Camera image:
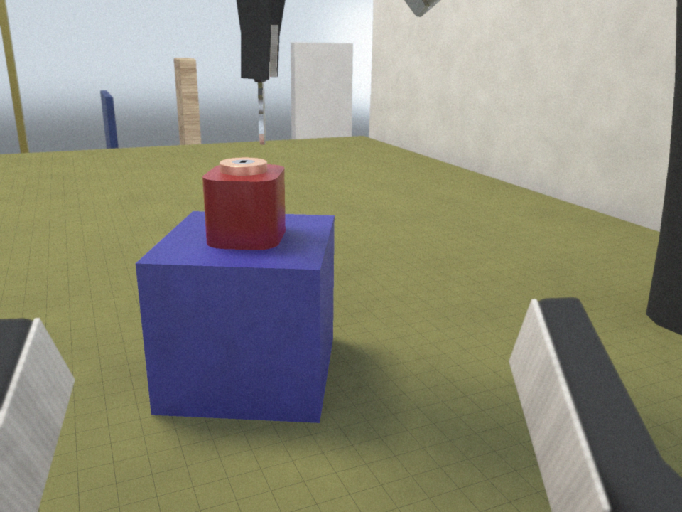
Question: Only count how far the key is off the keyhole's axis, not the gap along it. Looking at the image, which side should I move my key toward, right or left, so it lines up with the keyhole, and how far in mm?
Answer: Left, 10.7 mm

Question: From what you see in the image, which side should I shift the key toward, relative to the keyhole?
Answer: The left

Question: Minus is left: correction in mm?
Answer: -10.7 mm
